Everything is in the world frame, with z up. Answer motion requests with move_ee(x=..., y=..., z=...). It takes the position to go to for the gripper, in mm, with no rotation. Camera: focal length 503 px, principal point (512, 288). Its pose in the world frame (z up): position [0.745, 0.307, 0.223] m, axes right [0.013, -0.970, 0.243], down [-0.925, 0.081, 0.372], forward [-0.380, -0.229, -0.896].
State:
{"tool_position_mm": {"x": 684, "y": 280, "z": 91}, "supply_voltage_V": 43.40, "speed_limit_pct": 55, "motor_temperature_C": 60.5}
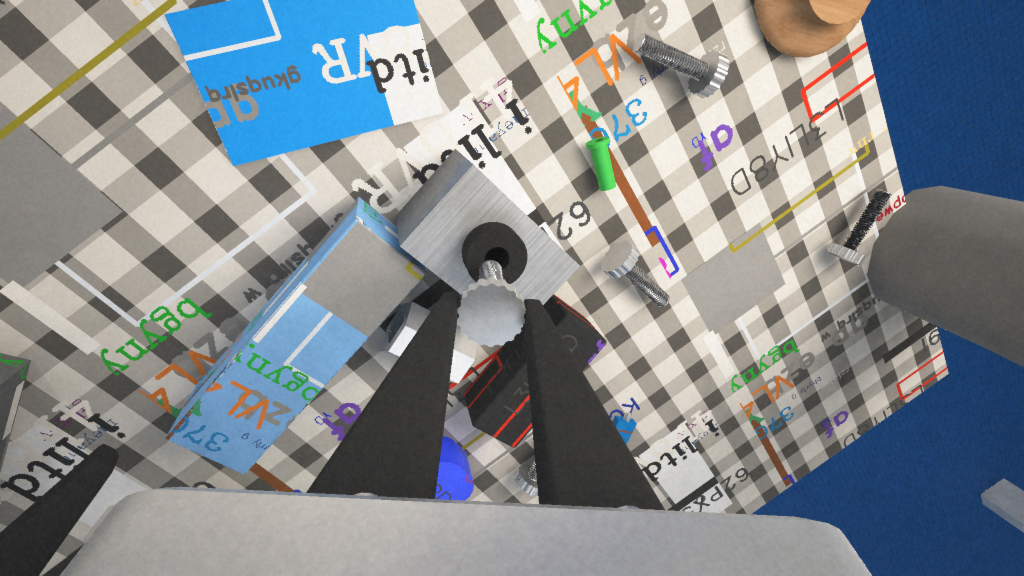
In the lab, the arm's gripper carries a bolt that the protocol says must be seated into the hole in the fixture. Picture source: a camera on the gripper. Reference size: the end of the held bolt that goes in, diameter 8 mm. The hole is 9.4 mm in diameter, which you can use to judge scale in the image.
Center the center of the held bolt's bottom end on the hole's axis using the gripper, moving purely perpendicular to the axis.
move_ee(x=686, y=276, z=91)
